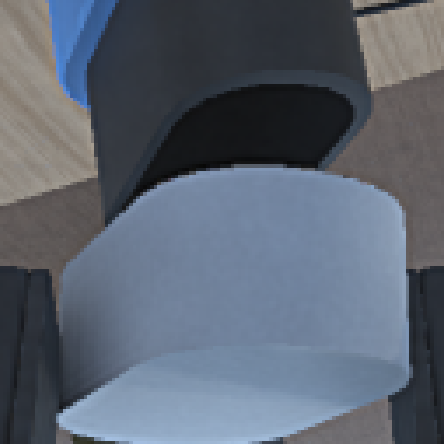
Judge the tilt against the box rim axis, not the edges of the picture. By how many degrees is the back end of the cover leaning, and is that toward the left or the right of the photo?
9°, toward the left.

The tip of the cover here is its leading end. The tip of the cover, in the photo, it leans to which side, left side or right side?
right

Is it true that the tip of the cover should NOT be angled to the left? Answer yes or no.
no

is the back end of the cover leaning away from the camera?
yes

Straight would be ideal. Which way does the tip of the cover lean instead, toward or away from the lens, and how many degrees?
Toward the lens, 3°

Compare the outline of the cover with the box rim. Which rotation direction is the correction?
Counterclockwise

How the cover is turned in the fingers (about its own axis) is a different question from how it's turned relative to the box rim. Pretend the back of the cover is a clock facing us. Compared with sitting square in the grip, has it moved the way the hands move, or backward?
It has moved the way the hands move, 25°.

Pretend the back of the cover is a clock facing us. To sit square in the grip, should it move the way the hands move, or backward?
It should move backward, 25°.

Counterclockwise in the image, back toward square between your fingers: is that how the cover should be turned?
Yes

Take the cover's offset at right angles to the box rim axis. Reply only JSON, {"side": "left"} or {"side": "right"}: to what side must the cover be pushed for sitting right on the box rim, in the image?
{"side": "right"}

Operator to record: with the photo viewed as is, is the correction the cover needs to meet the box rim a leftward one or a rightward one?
Rightward

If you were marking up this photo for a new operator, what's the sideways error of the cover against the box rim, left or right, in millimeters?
Left, 2.0 mm
